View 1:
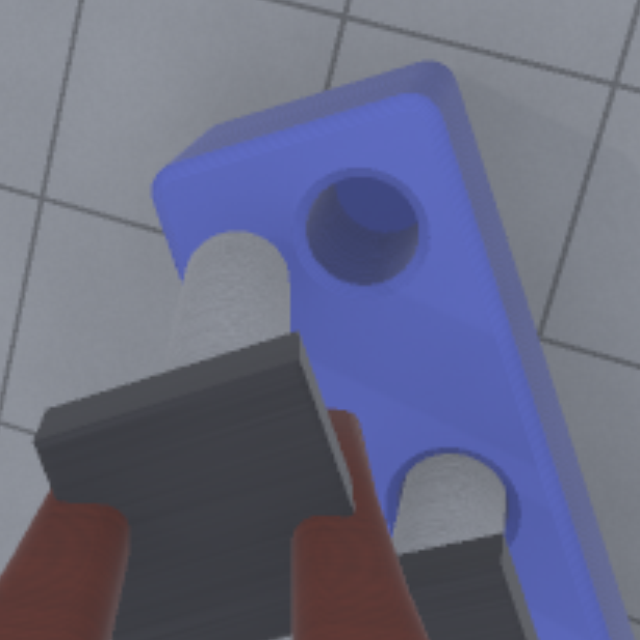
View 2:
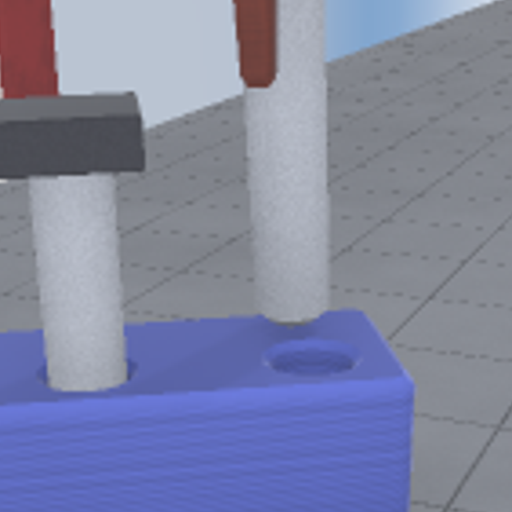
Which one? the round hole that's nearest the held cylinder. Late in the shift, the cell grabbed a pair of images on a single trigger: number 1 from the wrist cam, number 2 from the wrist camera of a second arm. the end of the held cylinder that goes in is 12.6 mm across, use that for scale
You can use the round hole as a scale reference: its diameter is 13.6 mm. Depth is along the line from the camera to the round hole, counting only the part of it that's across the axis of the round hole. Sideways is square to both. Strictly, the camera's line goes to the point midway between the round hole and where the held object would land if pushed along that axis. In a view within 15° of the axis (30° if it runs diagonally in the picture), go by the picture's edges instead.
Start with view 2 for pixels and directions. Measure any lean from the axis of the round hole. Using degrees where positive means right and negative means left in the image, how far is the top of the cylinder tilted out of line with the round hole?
-1.7°
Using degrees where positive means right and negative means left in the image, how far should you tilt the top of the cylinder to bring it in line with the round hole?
1.7°
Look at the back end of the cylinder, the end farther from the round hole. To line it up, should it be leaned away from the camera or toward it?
Away
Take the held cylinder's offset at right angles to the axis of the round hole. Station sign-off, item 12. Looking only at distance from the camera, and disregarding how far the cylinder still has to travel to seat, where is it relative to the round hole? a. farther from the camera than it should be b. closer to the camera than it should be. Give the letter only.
a
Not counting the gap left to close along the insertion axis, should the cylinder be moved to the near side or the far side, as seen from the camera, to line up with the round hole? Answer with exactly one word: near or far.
near
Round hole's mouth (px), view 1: (360,234)
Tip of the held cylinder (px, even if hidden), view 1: (237,277)
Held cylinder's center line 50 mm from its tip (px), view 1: (220,436)
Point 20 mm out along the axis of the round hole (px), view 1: (337,281)
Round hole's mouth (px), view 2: (311,356)
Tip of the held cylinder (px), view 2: (293,314)
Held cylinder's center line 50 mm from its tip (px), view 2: (282,13)
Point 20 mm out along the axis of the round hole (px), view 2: (312,234)
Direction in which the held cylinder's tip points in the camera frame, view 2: [0.08, 0.81, 0.58]
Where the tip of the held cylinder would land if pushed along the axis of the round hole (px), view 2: (293,325)
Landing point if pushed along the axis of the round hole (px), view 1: (240,272)
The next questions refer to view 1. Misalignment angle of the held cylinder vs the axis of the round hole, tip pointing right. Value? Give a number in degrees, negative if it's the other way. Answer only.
-8.6
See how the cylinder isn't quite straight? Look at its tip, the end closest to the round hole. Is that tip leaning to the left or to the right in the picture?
Left
